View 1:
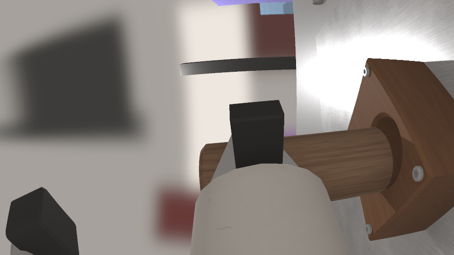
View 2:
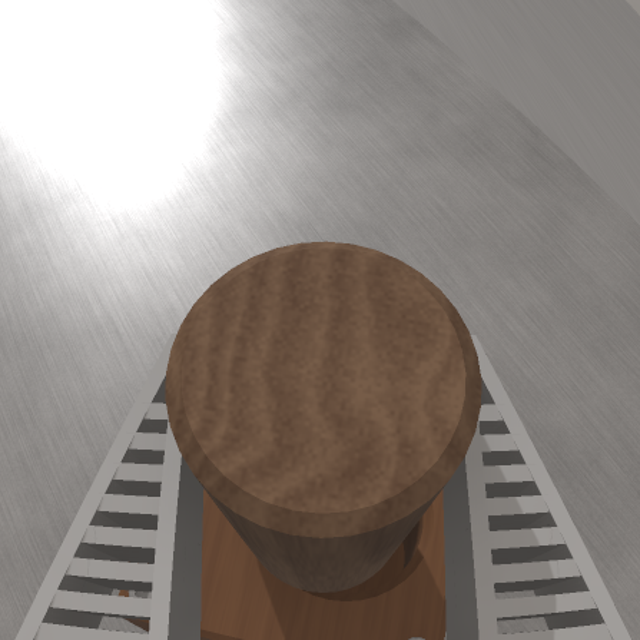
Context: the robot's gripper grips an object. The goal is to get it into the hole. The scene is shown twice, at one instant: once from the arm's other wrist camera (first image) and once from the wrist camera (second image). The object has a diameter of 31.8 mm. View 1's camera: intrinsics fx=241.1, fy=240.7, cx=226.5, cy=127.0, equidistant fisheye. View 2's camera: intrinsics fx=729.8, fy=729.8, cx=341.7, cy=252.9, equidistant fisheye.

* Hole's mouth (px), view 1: (382, 150)
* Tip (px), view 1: (378, 159)
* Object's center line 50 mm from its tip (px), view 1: (281, 172)
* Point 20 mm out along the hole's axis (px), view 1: (346, 152)
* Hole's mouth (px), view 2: (345, 515)
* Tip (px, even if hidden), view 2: (323, 517)
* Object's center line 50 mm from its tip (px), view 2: (323, 458)
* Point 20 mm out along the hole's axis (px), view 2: (349, 486)
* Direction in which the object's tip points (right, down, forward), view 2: [-0.02, 0.51, 0.86]
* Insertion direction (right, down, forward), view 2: [-0.03, 0.59, 0.81]
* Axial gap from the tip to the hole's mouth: 2 mm
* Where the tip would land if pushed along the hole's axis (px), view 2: (323, 519)
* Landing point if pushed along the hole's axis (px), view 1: (380, 159)

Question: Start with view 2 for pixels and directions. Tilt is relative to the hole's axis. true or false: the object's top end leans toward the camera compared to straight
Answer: true

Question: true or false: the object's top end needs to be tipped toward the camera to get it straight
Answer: false

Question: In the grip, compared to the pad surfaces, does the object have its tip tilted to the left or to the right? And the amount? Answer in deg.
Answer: 0°

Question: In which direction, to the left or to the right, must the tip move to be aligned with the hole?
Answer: Right

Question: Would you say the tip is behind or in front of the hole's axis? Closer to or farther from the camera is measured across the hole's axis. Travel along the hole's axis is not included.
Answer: In front

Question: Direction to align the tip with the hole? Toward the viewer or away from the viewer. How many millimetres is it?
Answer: Away, 1 mm

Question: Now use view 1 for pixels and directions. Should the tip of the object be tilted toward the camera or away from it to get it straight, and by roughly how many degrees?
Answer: Toward the camera, 4°

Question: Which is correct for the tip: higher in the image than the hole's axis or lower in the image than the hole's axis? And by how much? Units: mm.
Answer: Lower, 4 mm

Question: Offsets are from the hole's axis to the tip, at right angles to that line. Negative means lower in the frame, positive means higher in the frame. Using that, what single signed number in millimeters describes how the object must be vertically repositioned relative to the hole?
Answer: +4 mm
